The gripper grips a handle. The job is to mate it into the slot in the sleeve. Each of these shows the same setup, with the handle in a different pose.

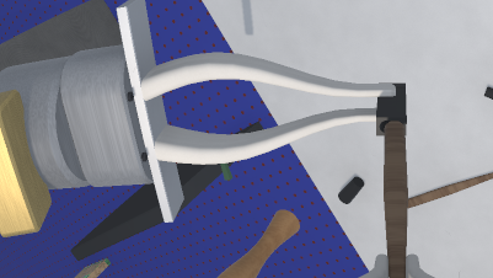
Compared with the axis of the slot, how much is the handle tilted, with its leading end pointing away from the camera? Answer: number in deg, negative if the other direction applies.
-1
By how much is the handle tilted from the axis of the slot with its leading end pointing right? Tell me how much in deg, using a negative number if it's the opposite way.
-1
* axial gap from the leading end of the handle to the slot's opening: 1.2 mm

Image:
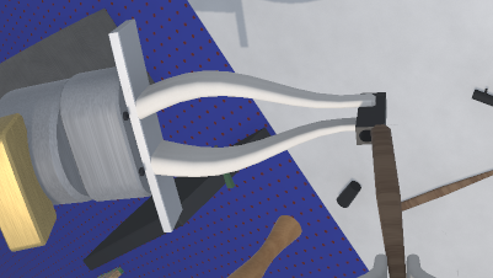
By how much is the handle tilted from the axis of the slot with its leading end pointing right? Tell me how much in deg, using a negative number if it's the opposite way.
-4
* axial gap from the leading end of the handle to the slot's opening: 12.1 mm

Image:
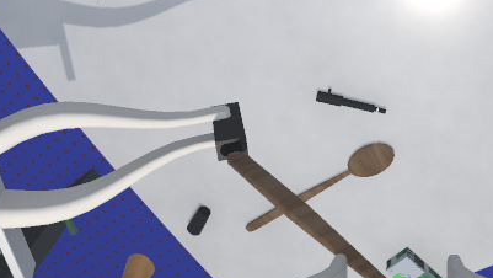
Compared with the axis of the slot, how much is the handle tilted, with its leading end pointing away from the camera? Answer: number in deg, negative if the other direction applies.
0
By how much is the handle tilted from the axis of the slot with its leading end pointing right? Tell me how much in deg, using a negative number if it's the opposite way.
-19
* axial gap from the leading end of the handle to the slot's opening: 3.2 mm

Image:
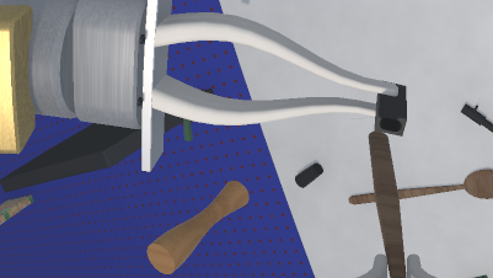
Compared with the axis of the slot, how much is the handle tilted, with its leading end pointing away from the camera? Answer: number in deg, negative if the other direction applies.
2
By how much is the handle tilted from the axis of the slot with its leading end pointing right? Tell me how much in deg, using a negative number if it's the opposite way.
-5
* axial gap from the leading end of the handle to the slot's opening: 12.6 mm

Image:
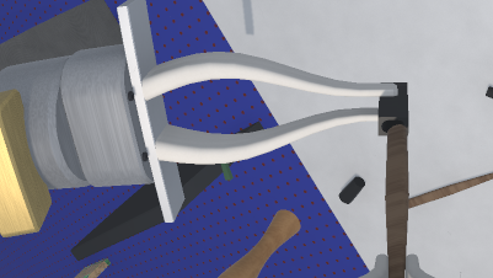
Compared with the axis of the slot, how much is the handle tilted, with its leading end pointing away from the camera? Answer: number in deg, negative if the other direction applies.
0
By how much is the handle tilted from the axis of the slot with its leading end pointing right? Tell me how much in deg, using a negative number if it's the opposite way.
0
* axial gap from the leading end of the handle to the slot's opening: 0.2 mm

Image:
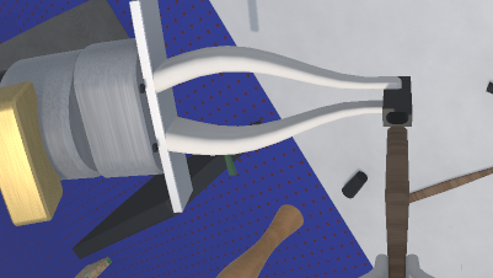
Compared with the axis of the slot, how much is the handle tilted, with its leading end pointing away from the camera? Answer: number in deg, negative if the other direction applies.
0
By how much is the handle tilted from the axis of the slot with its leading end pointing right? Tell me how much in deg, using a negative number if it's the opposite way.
0
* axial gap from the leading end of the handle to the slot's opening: 10.6 mm

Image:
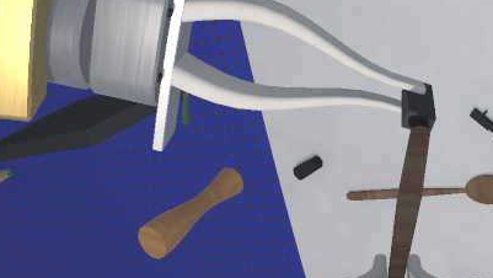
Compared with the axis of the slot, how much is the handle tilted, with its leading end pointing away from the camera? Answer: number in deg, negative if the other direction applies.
1
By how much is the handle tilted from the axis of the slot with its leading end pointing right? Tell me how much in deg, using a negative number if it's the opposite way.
6
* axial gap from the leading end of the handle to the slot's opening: 10.0 mm
